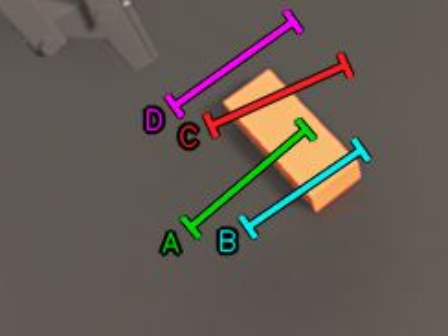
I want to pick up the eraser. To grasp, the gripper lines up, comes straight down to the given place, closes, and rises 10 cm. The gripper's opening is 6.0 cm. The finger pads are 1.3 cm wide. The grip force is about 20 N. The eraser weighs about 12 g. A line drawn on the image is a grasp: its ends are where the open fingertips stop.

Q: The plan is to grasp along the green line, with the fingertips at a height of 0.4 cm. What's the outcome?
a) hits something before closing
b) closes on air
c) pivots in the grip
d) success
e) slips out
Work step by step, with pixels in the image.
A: Open fingertips: [190, 227] and [305, 129]
Way in: a finger hits the eraser at [292, 108].
Answer: a
